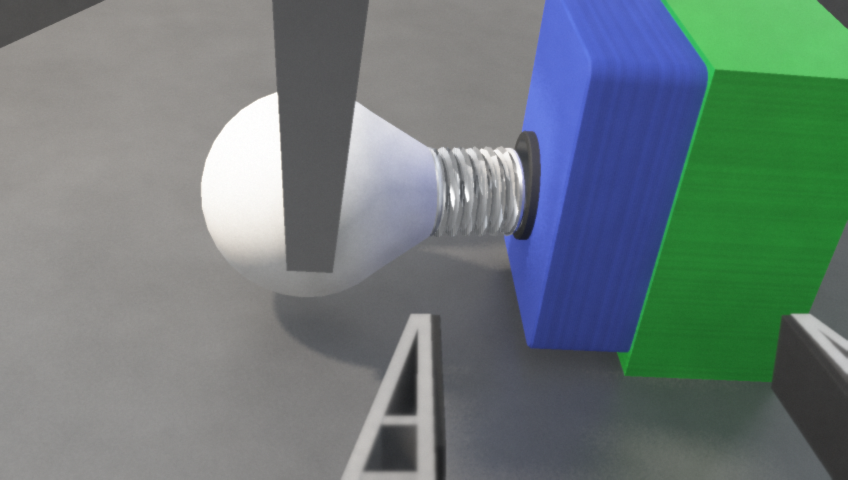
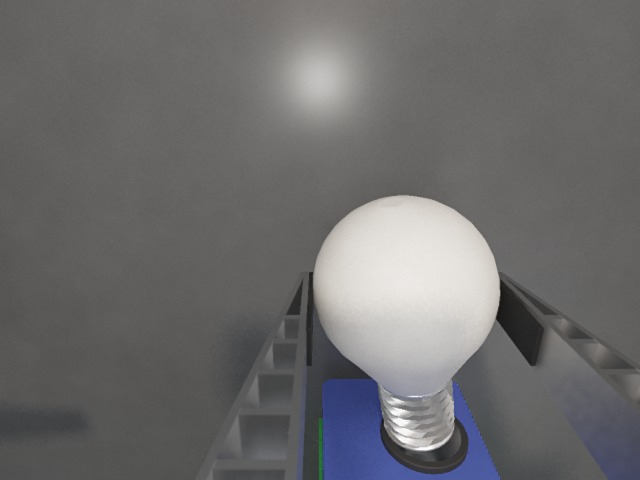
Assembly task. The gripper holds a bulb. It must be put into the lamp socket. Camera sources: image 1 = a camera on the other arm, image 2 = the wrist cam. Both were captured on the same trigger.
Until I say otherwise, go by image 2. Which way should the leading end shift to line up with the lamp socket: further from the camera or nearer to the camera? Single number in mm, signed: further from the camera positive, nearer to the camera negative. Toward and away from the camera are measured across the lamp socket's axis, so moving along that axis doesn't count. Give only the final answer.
-0.6
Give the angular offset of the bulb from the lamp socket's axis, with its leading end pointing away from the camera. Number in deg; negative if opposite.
5
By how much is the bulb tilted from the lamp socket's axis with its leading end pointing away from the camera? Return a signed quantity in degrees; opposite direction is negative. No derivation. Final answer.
5
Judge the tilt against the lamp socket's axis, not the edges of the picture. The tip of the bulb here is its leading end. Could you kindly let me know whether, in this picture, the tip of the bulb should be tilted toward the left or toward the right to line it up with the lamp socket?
The tip should be tilted toward the left.
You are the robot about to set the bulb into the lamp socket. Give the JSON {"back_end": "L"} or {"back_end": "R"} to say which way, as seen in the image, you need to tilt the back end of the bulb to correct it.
{"back_end": "R"}
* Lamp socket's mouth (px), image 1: (519, 185)
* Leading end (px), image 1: (511, 191)
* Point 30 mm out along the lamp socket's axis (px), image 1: (415, 179)
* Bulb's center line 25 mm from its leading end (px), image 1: (427, 192)
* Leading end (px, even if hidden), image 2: (419, 423)
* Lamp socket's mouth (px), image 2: (423, 430)
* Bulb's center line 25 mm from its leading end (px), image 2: (412, 370)
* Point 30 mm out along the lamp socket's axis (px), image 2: (431, 363)
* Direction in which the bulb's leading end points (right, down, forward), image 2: [0.18, 0.90, 0.39]
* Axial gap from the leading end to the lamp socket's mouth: 2.3 mm
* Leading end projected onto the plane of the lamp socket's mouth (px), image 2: (418, 428)
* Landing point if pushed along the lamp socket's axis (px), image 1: (519, 191)
